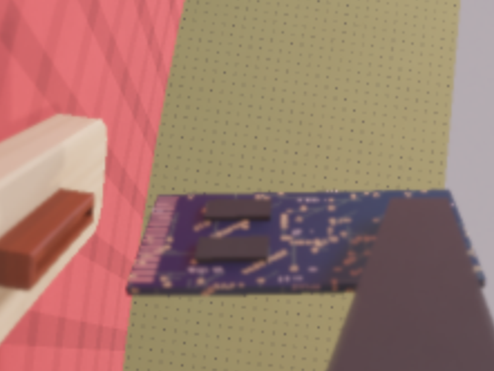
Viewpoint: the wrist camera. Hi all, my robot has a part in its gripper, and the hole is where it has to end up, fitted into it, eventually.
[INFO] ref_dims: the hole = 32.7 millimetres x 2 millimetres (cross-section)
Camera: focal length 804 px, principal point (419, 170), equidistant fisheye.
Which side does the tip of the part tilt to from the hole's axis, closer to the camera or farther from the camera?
farther
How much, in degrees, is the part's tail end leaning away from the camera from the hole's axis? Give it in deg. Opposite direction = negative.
-2.4
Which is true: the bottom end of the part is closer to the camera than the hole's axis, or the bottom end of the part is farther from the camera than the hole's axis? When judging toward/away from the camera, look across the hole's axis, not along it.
farther
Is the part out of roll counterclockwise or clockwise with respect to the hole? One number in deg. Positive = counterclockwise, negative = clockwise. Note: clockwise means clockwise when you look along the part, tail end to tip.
+11.5
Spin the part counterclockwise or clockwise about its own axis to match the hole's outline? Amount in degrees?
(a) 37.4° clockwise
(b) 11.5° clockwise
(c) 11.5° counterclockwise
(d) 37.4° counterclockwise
b
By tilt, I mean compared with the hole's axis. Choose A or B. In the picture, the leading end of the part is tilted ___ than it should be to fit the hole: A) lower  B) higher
A
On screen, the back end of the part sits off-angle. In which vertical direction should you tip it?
Down
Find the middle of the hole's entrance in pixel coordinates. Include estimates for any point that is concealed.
(67, 236)
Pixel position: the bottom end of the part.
(142, 240)
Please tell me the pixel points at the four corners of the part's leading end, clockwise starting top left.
(157, 194), (158, 202), (126, 296), (124, 287)
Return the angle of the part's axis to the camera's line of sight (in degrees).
78.4°
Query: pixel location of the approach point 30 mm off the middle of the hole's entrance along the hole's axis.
(248, 262)
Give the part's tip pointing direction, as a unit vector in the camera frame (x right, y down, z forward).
[-0.99, 0.02, -0.14]
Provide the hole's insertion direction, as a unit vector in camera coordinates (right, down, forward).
[-0.98, -0.14, -0.16]
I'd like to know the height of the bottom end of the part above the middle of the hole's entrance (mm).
11.8 mm
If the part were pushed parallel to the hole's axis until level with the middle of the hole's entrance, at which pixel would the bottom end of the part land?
(75, 230)
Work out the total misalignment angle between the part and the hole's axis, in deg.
8.9°
